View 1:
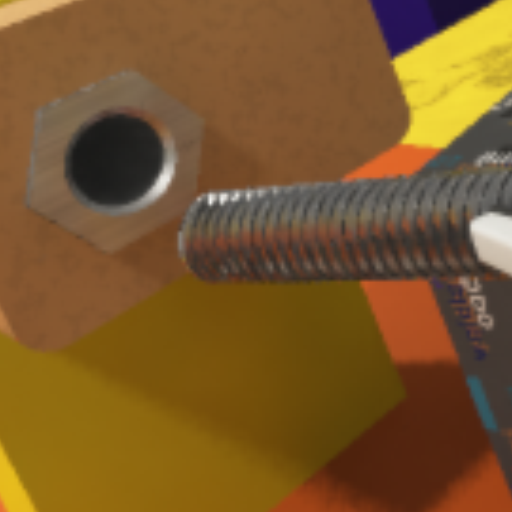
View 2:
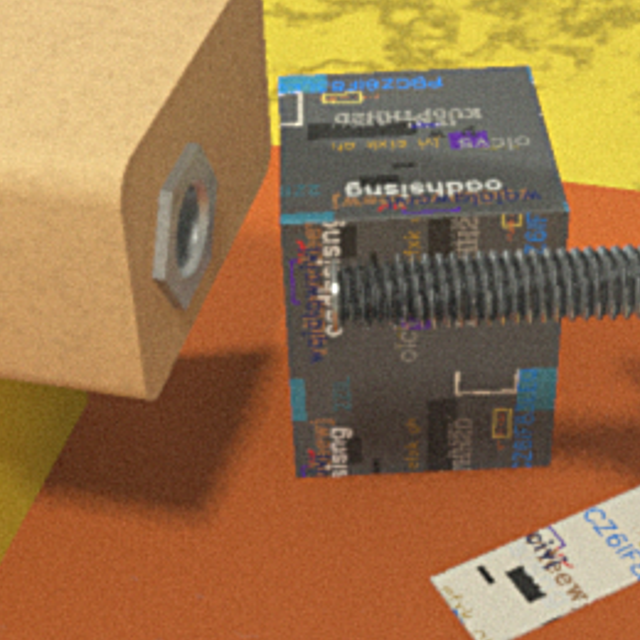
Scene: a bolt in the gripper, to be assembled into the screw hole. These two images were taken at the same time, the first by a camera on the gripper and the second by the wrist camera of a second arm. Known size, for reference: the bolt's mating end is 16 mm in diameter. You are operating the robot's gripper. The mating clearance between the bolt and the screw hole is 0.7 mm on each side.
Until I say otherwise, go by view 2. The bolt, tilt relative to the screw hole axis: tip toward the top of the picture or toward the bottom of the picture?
down

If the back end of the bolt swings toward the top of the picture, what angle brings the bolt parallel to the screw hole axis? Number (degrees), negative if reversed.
-10

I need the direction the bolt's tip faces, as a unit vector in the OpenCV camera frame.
[-1.00, 0.04, -0.01]

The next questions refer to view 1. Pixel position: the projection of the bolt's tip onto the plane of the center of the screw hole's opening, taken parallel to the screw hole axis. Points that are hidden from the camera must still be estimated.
(147, 219)

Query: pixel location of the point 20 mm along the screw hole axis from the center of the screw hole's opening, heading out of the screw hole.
(165, 167)

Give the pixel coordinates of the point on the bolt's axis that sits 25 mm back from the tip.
(320, 231)

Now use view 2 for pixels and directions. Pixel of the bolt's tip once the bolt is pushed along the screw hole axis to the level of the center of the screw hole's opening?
(197, 277)

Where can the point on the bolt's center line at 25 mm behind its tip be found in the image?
(452, 289)

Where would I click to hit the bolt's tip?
(330, 294)

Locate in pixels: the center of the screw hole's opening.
(192, 227)

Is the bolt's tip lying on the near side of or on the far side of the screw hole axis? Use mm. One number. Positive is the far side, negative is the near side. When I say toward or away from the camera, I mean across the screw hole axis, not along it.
7.7

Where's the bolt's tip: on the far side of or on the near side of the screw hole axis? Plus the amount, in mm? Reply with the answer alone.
7.7 mm to the far side

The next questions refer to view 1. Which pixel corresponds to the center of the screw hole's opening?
(122, 160)

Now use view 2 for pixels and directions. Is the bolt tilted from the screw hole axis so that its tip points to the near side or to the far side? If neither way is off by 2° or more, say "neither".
near side

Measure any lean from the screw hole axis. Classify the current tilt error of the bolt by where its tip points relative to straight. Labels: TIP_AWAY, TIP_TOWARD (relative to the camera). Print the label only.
TIP_TOWARD

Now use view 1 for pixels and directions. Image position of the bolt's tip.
(214, 236)
